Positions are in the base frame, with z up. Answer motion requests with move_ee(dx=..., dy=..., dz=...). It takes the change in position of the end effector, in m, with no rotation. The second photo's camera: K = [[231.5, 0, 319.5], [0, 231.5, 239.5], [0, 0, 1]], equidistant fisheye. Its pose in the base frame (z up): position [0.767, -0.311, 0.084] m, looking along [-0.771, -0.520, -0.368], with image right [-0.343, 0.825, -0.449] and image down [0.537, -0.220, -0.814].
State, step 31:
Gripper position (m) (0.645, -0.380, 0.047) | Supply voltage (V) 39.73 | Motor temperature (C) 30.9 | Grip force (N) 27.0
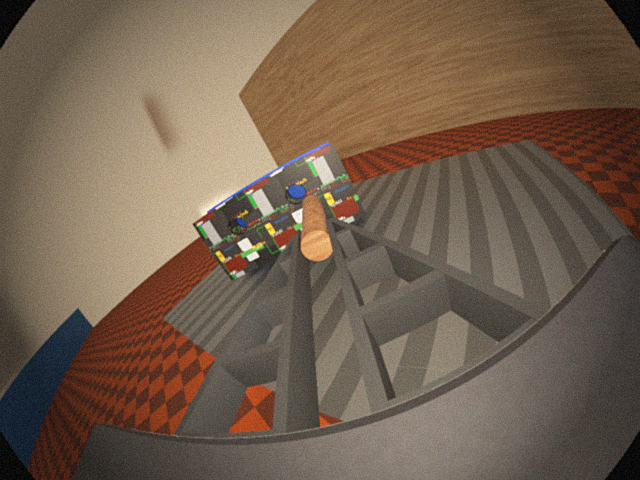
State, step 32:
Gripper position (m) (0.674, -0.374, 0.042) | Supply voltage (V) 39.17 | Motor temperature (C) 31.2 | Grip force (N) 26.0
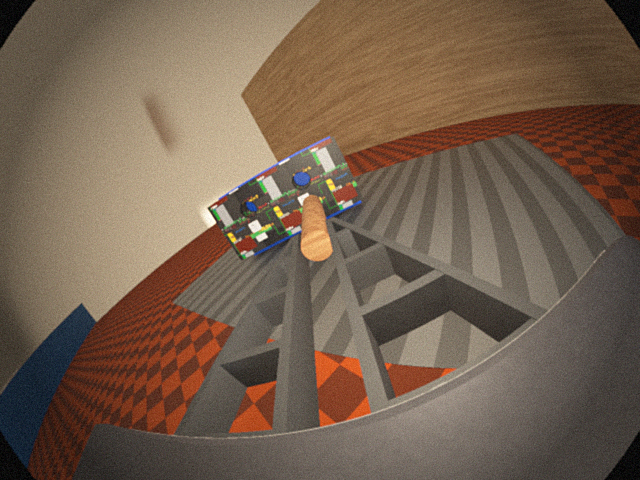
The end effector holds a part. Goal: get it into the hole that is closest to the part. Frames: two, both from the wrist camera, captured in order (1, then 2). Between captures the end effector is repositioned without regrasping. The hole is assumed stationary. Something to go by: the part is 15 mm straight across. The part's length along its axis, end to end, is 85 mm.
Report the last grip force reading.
26.0 N
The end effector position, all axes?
(0.674, -0.374, 0.042)
